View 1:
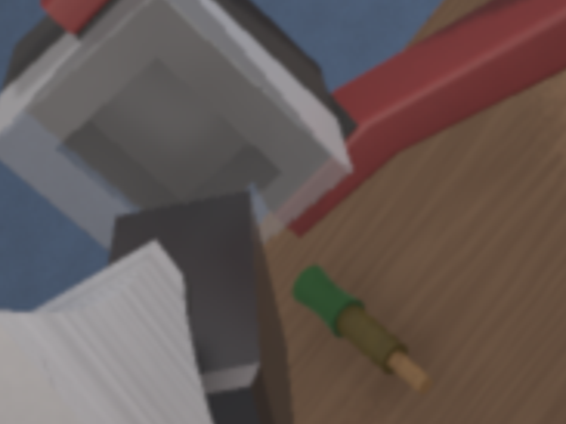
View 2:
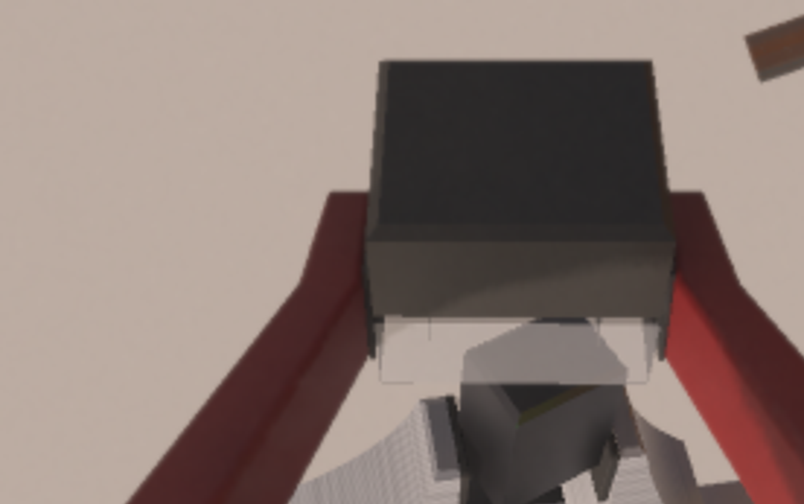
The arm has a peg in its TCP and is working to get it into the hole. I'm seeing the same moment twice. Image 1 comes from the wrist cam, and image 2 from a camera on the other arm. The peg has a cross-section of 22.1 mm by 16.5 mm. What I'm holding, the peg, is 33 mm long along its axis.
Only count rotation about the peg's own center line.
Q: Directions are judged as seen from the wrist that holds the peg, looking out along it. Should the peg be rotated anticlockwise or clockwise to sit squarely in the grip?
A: anticlockwise
